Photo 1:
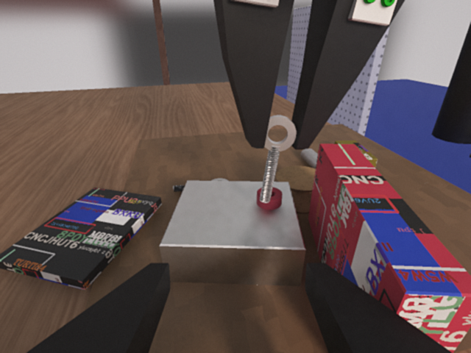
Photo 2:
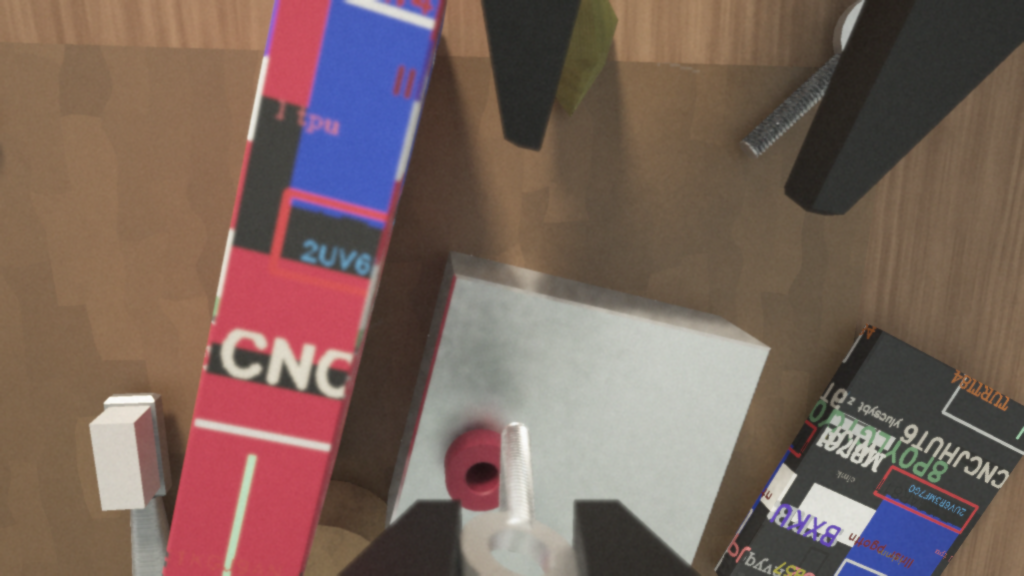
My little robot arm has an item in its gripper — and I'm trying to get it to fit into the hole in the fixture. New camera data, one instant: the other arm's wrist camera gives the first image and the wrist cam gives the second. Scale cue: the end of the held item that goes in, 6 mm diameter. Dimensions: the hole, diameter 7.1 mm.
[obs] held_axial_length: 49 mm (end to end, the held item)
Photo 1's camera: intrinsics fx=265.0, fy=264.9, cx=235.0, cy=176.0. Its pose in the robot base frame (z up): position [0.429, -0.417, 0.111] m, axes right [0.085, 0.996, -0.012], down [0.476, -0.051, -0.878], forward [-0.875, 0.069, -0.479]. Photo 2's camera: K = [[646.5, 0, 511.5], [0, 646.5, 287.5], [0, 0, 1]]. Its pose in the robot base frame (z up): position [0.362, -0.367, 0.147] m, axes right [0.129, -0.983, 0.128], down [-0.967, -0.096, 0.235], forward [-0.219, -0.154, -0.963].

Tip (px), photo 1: [264, 200]
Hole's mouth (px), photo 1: [269, 193]
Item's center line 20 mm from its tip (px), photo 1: [270, 168]
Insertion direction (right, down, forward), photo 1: [0.01, 0.88, 0.48]
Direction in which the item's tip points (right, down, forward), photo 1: [-0.11, 0.89, 0.45]
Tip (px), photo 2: [516, 435]
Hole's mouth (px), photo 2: [482, 478]
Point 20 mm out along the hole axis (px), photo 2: [491, 535]
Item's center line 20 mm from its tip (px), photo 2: [516, 488]
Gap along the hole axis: 2.8 mm
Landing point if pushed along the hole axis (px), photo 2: [514, 429]
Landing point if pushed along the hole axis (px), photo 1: [264, 204]
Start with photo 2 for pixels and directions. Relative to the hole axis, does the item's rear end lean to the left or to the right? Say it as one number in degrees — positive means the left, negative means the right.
+7.3
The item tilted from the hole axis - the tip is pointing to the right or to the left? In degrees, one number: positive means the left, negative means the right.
-7.3
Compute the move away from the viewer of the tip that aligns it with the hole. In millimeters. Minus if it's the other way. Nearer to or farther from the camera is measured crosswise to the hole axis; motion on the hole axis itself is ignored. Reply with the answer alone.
+9.4
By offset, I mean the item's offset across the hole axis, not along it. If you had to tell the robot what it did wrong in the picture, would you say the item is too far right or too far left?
I'd say it's too far right.
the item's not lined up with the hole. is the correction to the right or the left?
to the left
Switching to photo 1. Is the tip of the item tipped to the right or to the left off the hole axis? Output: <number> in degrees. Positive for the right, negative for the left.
-6.9
